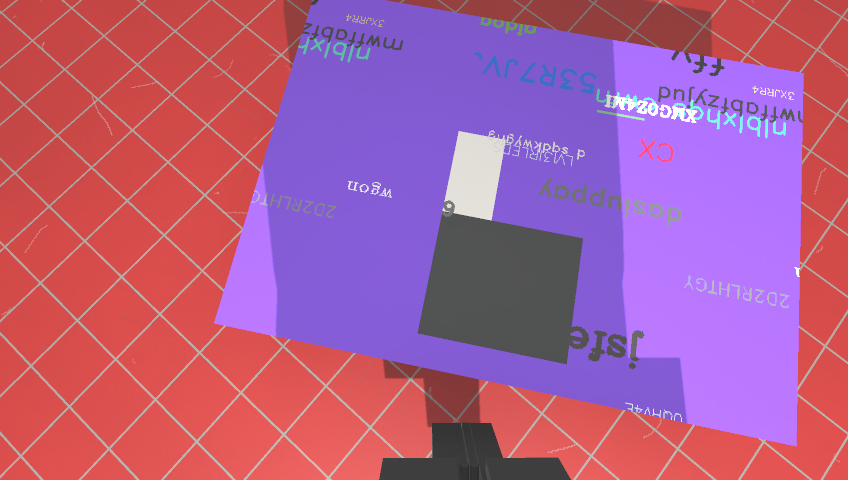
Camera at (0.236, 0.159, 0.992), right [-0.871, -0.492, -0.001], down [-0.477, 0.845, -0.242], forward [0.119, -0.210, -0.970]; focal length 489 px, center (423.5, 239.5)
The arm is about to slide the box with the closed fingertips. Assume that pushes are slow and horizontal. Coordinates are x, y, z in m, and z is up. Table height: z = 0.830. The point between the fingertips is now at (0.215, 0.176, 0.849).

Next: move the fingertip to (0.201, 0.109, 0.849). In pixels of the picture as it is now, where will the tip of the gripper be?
(610, 272)

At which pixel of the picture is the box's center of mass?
(513, 214)

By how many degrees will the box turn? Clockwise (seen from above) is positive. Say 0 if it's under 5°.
-31
